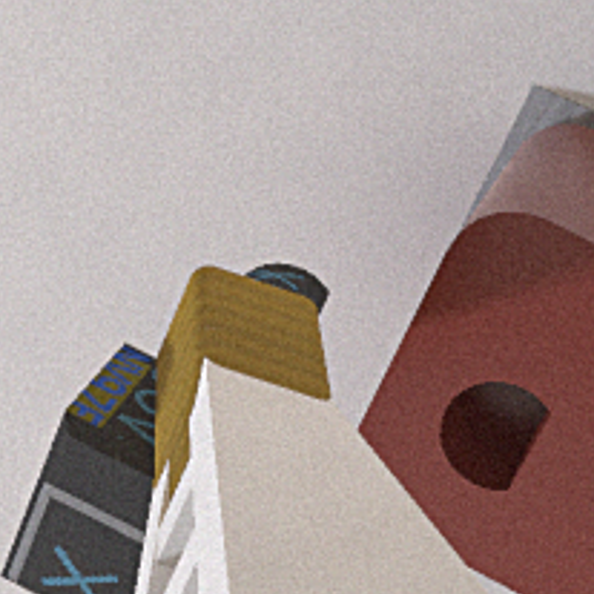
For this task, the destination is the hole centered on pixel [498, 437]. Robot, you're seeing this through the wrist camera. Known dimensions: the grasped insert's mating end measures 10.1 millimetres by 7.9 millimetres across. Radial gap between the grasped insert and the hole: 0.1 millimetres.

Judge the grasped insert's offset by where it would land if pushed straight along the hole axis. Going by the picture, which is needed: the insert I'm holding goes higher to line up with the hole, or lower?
lower
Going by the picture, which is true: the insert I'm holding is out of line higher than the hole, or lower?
higher
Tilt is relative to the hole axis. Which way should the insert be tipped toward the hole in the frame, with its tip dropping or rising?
dropping
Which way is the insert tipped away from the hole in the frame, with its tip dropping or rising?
rising
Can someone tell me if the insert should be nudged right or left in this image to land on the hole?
It should be nudged right.
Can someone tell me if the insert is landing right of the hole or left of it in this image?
It's landing left of it.
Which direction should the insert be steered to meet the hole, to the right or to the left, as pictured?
It should be steered to the right.
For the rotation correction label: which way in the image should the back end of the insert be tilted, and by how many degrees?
Left, 2.4°
